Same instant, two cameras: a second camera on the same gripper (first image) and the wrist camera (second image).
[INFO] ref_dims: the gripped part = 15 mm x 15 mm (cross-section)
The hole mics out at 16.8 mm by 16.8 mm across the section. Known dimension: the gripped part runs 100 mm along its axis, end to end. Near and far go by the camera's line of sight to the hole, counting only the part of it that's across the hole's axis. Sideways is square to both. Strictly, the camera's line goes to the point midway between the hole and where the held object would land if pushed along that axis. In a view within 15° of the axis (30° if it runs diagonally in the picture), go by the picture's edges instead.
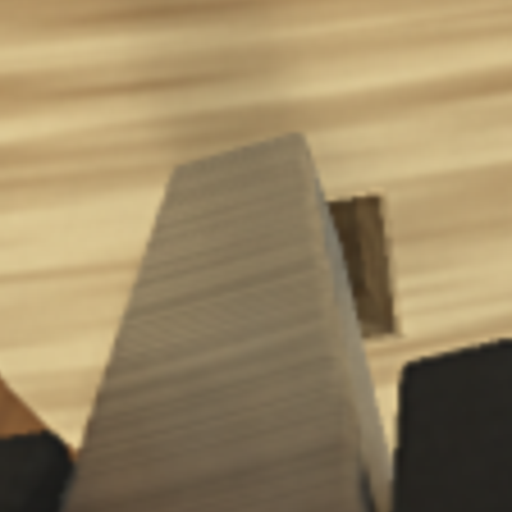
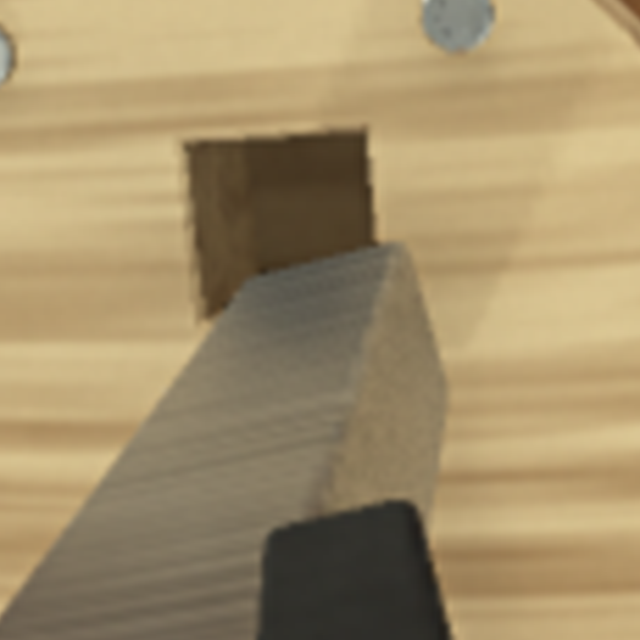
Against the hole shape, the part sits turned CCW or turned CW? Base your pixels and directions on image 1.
CCW
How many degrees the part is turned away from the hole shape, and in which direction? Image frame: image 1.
10° counterclockwise
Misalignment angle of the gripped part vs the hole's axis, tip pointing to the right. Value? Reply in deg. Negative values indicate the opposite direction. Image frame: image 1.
6
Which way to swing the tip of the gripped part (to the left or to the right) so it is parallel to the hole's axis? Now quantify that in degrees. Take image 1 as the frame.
left, 6 deg
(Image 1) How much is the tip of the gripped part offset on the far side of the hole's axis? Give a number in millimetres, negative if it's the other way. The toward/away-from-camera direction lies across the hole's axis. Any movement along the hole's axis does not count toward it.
-10.5
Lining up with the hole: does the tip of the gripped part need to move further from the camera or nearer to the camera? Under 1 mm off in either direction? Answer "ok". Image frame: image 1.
further
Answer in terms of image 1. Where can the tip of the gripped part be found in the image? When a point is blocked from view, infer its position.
(257, 214)
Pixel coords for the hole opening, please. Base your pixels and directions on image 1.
(315, 277)
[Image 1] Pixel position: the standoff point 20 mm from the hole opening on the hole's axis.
(346, 333)
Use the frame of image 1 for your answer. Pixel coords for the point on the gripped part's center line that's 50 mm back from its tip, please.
(254, 395)
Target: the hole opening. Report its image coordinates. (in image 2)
(281, 231)
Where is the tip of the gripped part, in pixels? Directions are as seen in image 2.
(346, 341)
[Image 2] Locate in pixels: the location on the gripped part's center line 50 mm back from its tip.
(246, 589)
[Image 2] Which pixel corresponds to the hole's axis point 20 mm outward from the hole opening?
(215, 288)
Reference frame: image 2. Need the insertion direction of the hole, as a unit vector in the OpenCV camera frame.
[0.24, -0.03, 0.97]
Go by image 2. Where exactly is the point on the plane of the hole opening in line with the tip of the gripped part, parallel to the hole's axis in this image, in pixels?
(355, 327)
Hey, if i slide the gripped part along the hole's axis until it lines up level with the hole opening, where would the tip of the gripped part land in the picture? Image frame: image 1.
(253, 206)
